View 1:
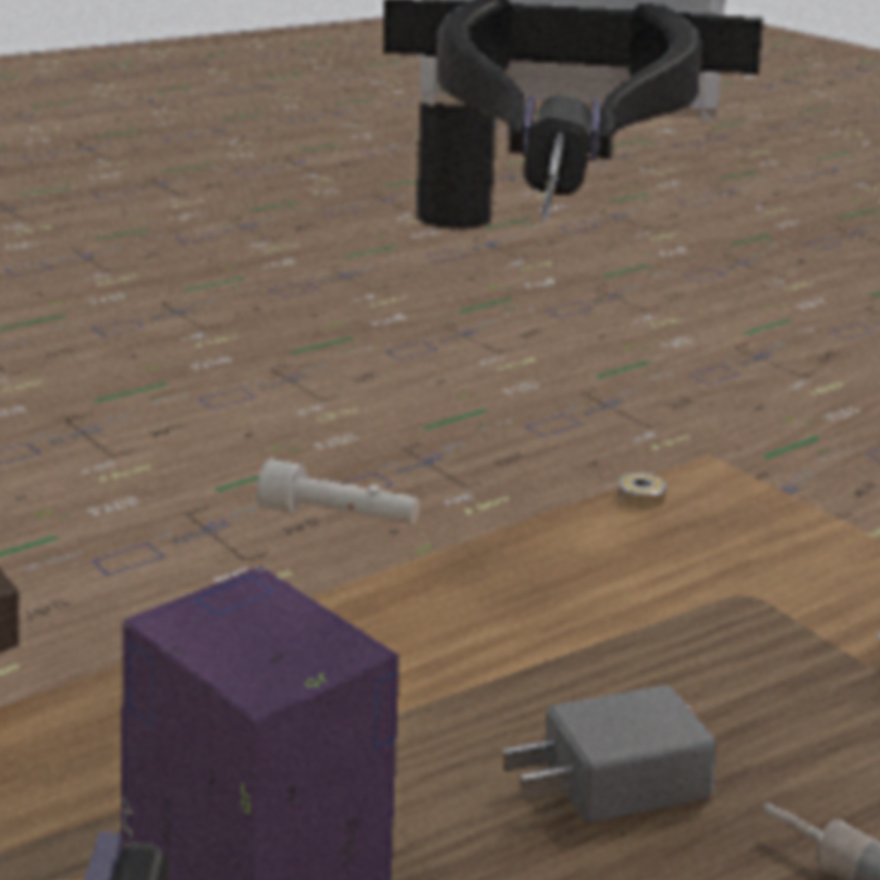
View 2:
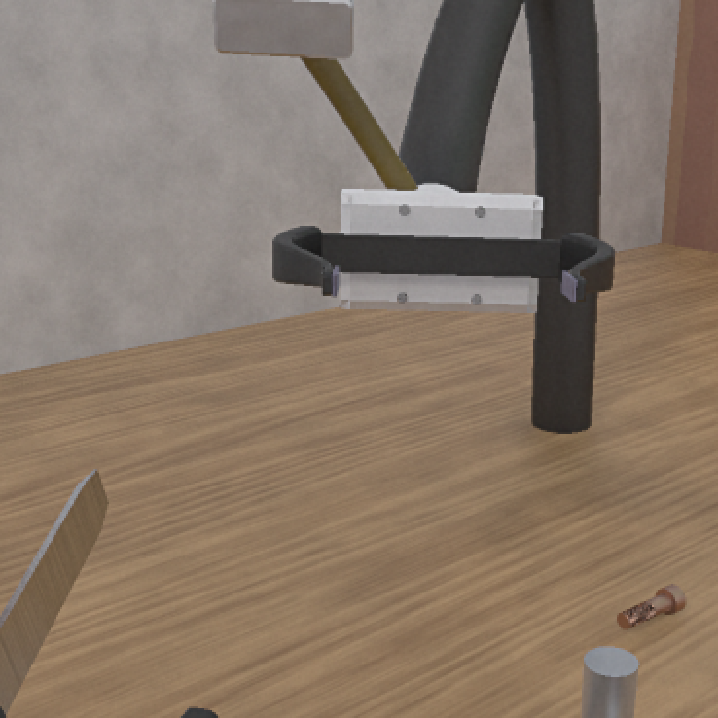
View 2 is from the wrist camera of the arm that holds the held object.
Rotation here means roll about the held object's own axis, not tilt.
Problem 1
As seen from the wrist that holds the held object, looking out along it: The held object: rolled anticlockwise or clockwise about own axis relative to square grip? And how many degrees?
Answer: 8 degrees anticlockwise

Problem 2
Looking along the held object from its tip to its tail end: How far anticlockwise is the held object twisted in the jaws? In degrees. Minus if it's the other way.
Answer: -8

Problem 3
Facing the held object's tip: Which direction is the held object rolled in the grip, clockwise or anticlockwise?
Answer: Clockwise

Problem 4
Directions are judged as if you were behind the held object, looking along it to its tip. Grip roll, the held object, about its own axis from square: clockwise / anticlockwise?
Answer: Anticlockwise
